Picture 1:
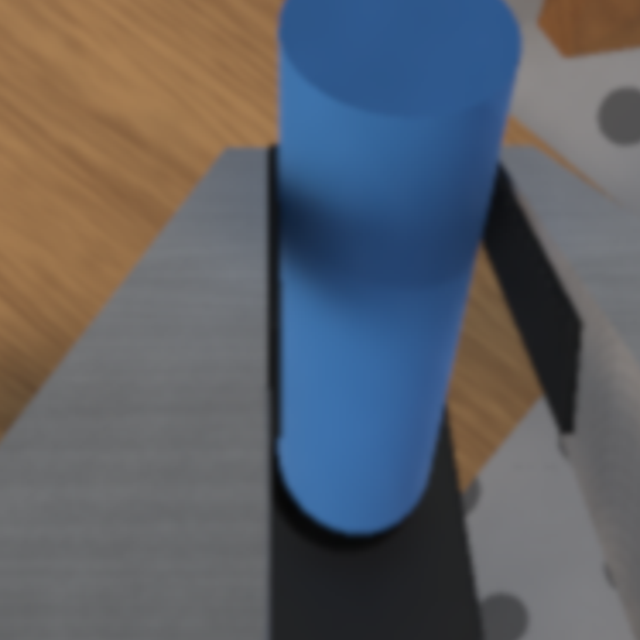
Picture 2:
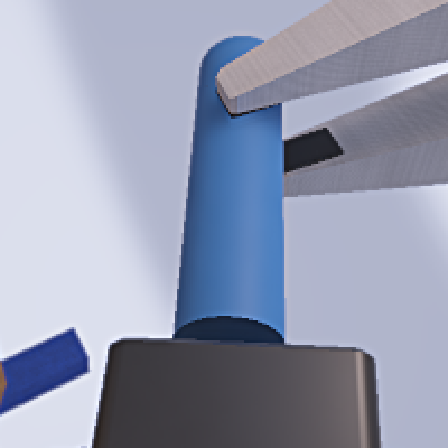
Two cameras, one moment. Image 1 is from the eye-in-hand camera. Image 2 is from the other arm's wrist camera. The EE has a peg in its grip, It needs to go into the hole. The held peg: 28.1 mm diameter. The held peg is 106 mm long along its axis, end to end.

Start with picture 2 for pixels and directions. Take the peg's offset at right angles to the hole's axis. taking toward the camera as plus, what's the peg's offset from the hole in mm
-1.8 mm
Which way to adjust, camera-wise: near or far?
Near.
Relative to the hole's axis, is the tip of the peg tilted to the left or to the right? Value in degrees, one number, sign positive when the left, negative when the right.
-1
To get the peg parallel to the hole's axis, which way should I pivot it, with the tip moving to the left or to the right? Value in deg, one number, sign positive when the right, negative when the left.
-1
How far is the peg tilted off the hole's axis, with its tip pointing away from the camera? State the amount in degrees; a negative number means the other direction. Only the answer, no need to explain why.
-2
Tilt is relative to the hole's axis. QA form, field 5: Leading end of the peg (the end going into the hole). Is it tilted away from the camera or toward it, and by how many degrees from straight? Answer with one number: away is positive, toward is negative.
-2°
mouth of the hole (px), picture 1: (342, 460)
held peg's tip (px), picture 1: (354, 447)
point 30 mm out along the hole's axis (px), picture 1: (344, 387)
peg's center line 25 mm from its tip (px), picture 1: (361, 380)
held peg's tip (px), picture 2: (228, 345)
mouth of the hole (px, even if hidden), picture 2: (217, 380)
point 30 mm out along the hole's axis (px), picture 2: (224, 275)
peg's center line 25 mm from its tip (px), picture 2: (231, 264)
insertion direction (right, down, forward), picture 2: [-0.12, 0.87, -0.48]
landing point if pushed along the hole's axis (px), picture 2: (225, 384)
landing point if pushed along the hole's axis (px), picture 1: (353, 471)
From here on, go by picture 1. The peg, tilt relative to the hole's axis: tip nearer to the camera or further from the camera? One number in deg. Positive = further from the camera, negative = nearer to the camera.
-1
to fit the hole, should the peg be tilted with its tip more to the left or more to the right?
right
